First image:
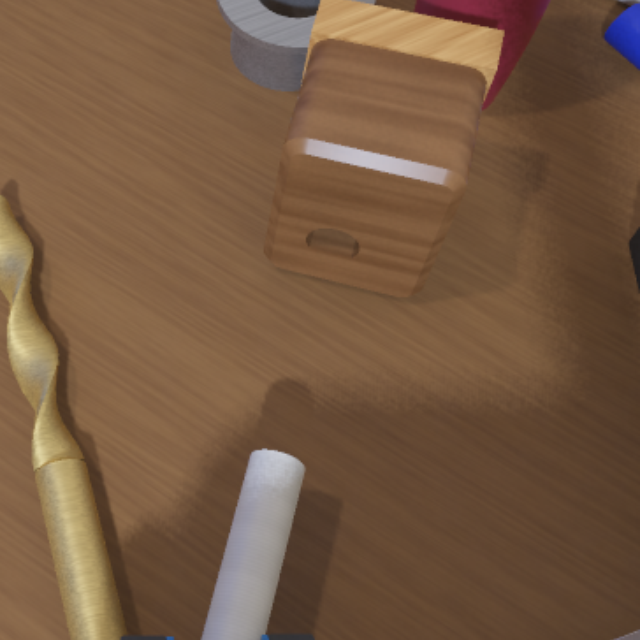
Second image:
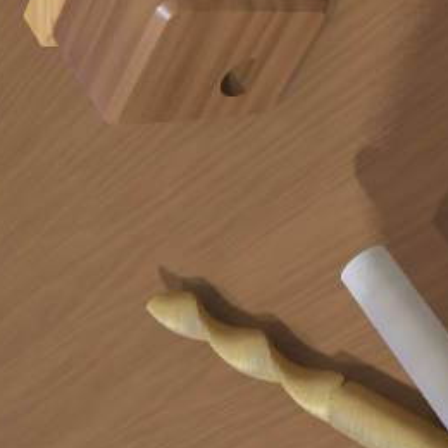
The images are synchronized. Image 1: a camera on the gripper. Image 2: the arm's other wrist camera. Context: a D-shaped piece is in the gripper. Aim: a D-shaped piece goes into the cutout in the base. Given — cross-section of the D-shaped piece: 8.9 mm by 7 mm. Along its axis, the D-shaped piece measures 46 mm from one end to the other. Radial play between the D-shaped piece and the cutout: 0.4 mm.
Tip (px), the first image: (277, 462)
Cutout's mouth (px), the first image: (332, 244)
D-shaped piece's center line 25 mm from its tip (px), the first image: (239, 611)
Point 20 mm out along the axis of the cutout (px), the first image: (308, 337)
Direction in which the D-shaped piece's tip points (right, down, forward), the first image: [0.31, -0.83, 0.46]
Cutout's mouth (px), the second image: (243, 77)
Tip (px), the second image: (363, 264)
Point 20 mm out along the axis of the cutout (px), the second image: (298, 153)
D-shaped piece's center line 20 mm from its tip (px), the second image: (433, 360)
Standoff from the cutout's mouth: 45.6 mm
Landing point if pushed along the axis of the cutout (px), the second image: (228, 78)
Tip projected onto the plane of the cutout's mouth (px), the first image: (335, 233)
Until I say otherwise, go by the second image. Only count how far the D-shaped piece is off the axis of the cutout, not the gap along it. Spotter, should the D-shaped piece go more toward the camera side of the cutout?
No
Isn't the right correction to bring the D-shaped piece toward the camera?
No
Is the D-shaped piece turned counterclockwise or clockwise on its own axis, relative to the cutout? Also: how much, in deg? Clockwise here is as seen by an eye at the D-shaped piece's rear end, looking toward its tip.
Clockwise, 1°
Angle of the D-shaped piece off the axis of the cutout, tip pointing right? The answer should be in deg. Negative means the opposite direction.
0
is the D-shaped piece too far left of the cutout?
yes
